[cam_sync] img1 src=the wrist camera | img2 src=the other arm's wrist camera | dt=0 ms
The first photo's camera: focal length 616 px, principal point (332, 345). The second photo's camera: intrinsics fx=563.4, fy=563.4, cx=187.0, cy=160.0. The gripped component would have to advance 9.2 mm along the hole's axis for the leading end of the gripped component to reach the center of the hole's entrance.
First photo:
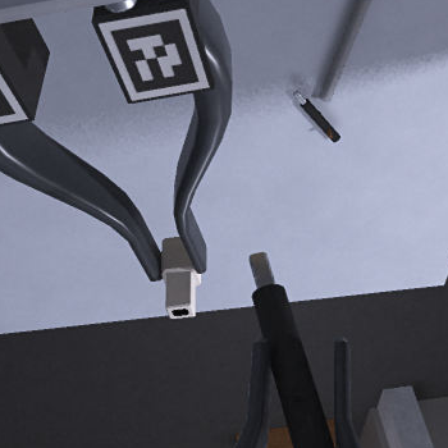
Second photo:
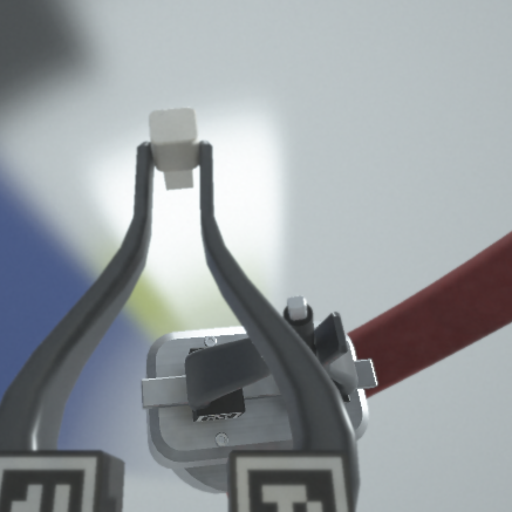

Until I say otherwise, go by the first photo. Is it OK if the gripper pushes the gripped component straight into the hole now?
No. Swing the gripped component's back end 9° left, pivoting on its tip. Shift the gripped component 19 mm left and 33 mm farther from the camera. Then push it straight in.
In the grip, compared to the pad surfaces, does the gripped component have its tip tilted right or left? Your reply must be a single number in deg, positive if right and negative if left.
-16
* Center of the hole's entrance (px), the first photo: (180, 312)
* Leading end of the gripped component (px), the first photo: (257, 256)
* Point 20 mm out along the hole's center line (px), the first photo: (179, 376)
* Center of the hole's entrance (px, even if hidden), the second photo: (179, 180)
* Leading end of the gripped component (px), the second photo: (296, 302)
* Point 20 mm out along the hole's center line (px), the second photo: (183, 214)
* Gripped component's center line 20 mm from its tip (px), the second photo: (299, 322)
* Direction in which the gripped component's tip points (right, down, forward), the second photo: [-0.20, -0.48, -0.85]
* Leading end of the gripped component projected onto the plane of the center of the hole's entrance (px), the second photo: (301, 289)
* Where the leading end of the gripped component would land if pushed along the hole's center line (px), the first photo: (255, 226)
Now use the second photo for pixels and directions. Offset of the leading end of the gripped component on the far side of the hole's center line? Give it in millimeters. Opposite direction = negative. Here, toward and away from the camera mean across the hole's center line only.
-24
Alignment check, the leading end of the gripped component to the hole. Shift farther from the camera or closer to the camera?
Farther
